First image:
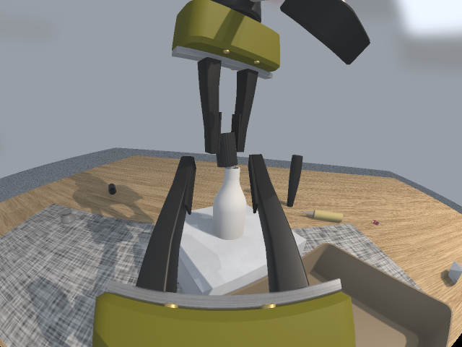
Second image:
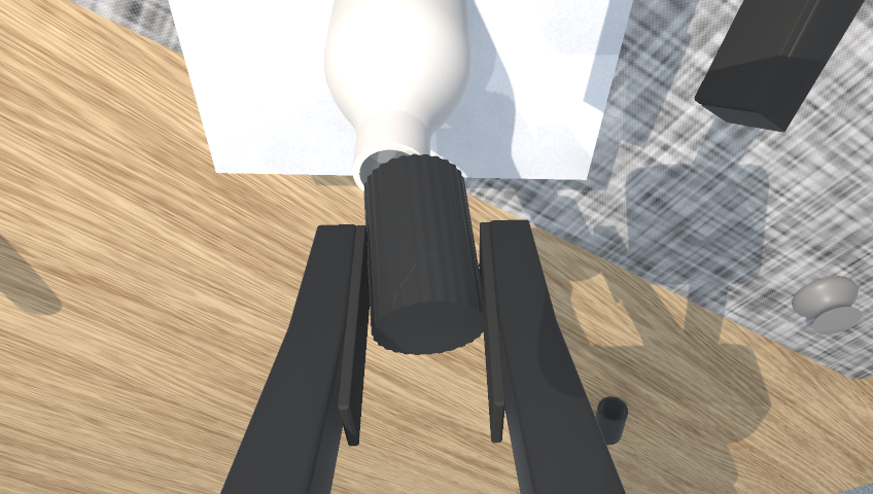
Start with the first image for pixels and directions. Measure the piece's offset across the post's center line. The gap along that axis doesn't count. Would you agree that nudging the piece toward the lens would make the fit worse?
Yes

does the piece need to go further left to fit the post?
no

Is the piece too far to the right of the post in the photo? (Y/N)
N

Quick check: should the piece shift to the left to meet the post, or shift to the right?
It should shift to the right.

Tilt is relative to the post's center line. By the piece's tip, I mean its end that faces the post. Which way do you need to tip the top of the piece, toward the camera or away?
toward

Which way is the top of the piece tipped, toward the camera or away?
away

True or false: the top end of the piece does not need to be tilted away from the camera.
True

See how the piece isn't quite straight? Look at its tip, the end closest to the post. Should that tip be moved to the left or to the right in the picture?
Left
